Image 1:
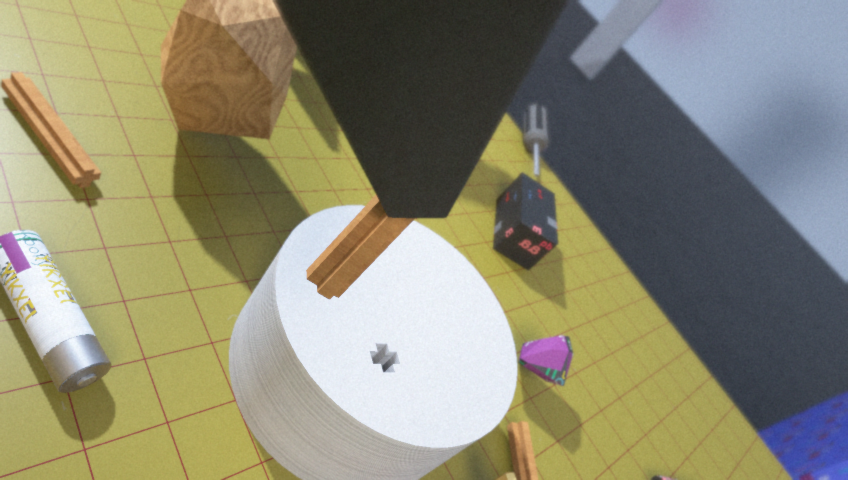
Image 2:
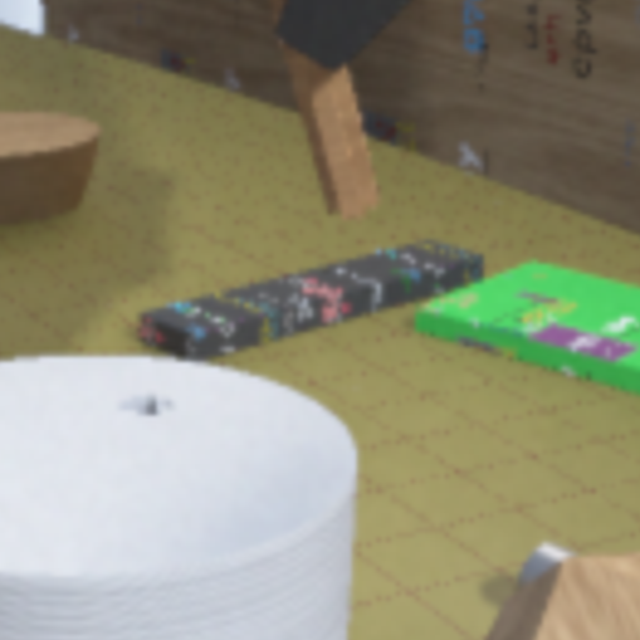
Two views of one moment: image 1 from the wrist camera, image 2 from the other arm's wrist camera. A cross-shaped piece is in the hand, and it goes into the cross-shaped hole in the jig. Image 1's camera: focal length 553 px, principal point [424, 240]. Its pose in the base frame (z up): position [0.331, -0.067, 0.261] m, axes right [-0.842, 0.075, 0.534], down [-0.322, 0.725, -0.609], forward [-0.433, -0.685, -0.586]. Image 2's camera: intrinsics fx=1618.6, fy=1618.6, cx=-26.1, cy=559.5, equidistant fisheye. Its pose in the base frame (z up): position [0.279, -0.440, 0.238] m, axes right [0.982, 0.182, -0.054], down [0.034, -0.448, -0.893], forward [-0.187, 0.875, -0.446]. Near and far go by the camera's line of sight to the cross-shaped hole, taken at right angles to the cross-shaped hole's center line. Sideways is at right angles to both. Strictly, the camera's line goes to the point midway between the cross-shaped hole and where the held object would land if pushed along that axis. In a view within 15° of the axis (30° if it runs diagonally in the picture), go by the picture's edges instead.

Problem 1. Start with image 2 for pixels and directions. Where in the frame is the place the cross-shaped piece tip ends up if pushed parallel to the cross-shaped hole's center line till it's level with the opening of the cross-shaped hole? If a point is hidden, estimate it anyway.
[348, 390]
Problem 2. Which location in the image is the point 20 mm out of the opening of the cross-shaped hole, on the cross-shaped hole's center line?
[143, 301]
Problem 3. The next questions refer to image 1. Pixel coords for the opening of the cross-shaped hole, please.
[385, 357]
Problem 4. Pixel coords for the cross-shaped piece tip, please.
[321, 284]
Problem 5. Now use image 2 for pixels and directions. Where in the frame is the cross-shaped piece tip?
[353, 205]
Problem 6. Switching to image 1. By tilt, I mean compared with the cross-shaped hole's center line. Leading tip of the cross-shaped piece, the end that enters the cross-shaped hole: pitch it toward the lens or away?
Away
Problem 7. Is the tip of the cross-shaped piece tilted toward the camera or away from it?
toward
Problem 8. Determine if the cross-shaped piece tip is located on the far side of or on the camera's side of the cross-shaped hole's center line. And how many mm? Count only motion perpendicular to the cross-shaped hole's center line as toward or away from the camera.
Camera's side, 29 mm
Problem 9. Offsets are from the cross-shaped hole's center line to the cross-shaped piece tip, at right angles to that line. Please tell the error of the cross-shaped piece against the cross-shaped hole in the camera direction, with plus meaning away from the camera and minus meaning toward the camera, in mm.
-29 mm
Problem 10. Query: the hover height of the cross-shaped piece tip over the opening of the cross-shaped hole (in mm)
36 mm
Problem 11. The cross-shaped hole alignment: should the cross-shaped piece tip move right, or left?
Right
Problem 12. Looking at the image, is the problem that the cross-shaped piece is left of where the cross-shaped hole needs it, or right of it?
It's left of it.
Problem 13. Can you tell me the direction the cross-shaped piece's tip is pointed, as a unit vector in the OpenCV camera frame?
[-0.68, 0.69, 0.25]
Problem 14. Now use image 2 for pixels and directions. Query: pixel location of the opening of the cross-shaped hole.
[145, 404]
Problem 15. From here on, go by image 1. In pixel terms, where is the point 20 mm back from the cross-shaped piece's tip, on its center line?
[377, 225]
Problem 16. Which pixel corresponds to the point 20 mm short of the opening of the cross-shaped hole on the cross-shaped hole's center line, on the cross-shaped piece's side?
[418, 324]
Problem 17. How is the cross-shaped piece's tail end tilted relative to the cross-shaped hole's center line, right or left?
Right
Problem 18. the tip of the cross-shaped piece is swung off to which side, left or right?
left
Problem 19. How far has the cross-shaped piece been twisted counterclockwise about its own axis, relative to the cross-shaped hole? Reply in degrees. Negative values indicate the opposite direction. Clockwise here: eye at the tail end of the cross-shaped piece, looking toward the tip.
-18
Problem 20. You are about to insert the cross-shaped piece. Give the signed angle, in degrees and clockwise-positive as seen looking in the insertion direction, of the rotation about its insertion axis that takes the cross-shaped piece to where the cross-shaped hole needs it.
-18°
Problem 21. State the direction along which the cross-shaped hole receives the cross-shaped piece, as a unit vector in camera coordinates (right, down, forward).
[-0.53, 0.61, 0.59]
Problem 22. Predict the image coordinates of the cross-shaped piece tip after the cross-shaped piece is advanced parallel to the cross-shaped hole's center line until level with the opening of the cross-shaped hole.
[265, 358]
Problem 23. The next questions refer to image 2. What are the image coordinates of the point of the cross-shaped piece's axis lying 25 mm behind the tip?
[322, 85]
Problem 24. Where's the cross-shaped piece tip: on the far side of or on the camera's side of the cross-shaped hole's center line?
Far side
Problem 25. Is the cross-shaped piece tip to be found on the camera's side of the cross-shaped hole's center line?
No
